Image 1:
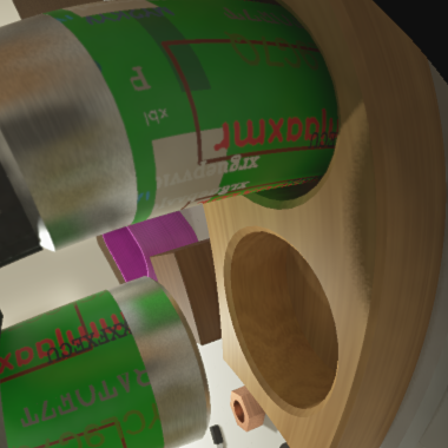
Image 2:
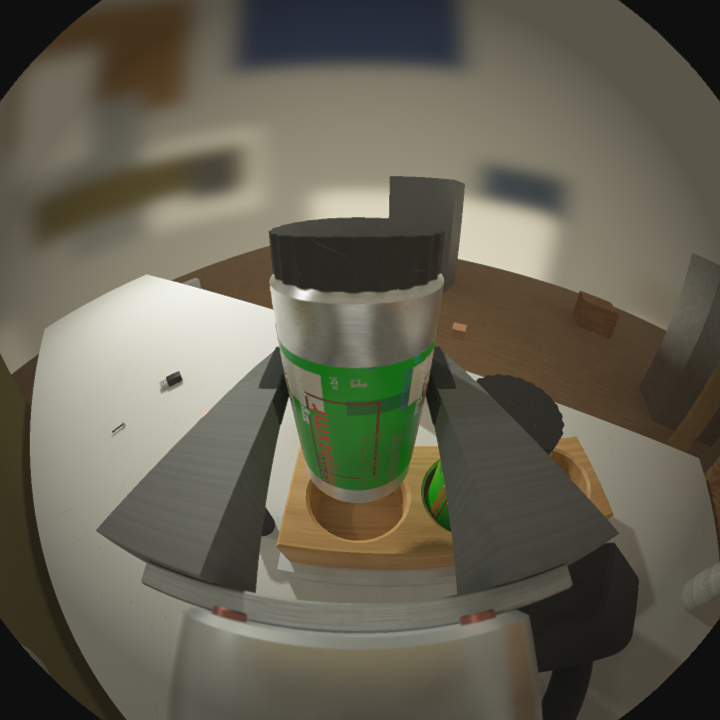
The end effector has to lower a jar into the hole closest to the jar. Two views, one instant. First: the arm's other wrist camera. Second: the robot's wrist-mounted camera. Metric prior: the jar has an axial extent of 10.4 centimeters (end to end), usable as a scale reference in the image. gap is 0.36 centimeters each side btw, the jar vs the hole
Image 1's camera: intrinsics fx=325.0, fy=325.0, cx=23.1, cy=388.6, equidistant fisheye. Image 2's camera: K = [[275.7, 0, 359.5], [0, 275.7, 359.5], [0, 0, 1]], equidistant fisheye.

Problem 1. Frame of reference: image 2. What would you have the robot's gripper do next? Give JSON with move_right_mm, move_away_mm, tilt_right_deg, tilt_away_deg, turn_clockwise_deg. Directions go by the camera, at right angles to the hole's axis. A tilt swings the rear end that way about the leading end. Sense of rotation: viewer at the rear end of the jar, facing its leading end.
{"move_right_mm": 0.0, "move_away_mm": -1.6, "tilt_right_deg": 0, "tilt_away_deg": 0, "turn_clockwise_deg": 0}
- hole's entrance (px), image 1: (272, 323)
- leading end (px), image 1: (176, 356)
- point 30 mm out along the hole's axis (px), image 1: (193, 353)
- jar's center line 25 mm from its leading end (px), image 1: (99, 384)
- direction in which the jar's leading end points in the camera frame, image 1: [0.92, -0.33, -0.23]
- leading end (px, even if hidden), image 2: (357, 459)
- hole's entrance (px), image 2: (358, 494)
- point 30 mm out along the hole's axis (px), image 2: (357, 467)
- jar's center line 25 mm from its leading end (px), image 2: (357, 425)
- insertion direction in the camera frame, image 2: [0.00, 0.82, 0.57]
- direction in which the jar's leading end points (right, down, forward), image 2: [0.00, 0.82, 0.57]
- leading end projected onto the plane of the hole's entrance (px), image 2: (358, 491)
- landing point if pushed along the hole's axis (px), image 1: (269, 321)
